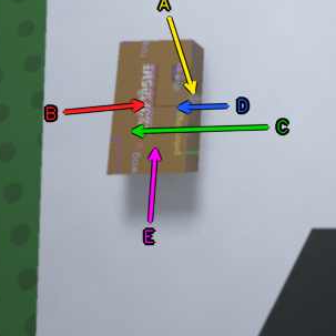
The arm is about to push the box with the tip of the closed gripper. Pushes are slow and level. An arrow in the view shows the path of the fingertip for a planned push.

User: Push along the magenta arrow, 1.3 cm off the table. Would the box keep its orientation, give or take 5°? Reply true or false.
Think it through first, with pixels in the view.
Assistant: The push goes from [150, 221] to [155, 150].
In the view, it goes mostly up.
The center of mass is at [159, 106].
The push's line passes through the center of mass.
Pushing up, through the center of mass, slides it with almost no turn.
Answer: true
